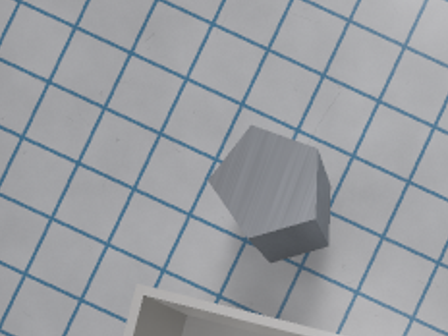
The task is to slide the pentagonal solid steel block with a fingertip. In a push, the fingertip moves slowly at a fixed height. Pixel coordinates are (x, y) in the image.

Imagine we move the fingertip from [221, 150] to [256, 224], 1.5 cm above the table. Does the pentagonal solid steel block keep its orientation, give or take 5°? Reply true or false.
false
